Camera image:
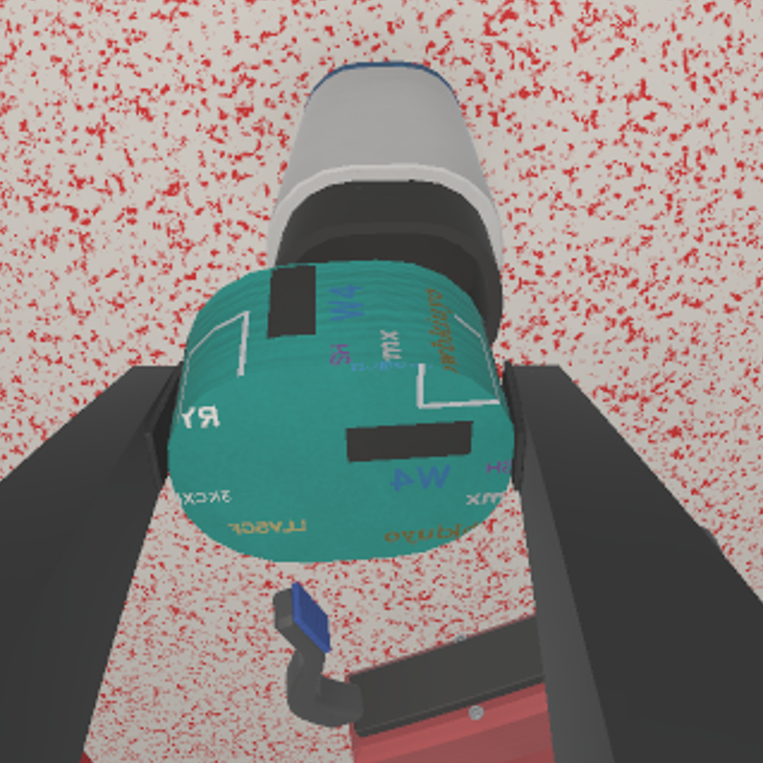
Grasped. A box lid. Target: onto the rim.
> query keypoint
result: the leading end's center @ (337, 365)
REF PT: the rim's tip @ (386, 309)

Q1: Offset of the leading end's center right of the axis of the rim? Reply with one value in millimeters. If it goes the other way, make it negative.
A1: -7.9
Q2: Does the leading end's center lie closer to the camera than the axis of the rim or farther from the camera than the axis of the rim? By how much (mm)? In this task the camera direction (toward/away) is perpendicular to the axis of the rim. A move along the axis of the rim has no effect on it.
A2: closer, 4.3 mm
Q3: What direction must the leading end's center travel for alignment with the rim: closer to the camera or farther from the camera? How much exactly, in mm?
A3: farther, 4.3 mm
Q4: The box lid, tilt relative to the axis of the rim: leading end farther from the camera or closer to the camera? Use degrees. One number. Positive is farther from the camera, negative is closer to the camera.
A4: -6.2
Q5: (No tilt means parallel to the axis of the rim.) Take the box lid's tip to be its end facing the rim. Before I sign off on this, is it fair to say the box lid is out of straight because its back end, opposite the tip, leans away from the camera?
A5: Yes
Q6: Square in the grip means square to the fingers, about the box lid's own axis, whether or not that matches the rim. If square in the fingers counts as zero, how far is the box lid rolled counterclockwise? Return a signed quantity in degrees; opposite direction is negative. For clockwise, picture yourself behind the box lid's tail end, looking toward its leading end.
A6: -0.5
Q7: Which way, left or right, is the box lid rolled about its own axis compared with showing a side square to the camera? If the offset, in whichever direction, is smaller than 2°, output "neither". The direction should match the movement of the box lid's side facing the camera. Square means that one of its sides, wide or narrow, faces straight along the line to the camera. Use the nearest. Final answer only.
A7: neither
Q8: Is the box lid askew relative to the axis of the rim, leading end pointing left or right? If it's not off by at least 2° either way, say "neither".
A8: left
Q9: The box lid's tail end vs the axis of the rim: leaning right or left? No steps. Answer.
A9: right
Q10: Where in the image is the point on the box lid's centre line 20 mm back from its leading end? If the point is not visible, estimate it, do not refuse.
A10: (342, 458)
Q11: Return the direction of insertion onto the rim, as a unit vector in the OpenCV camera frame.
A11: [-0.04, -0.58, 0.81]
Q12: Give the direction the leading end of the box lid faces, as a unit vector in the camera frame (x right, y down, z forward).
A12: [-0.10, -0.67, 0.74]
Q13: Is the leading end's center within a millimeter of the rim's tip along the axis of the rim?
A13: no
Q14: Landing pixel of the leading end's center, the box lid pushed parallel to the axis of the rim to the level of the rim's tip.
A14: (343, 287)
